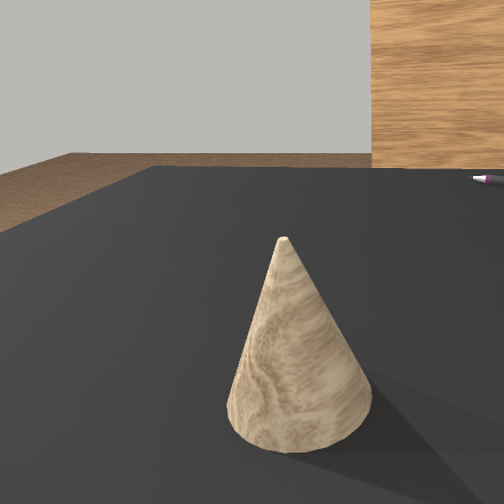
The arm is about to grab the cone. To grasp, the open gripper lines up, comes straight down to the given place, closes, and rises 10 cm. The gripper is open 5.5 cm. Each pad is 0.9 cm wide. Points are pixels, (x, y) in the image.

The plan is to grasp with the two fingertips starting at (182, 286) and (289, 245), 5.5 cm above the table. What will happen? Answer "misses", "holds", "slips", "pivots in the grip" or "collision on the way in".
misses
